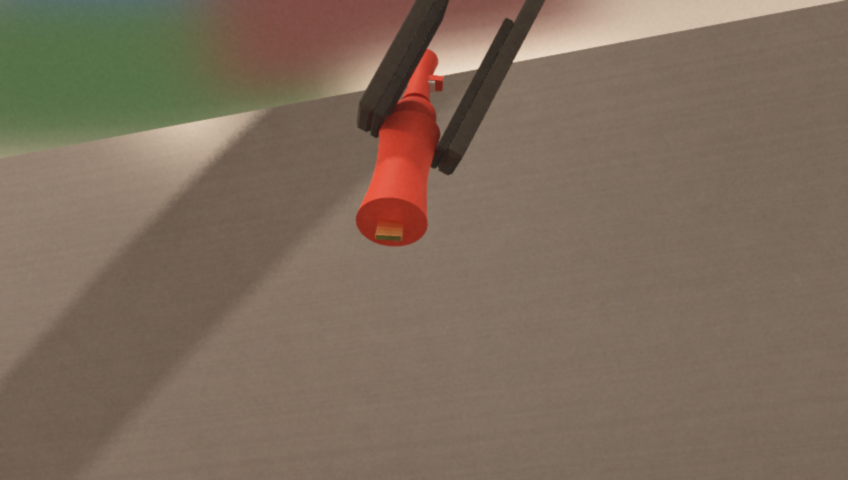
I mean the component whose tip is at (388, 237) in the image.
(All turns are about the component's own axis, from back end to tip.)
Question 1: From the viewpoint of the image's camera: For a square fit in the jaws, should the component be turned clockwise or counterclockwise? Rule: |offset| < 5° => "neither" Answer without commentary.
clockwise

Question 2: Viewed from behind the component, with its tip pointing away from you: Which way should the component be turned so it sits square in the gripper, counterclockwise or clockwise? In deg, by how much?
counterclockwise, 23°
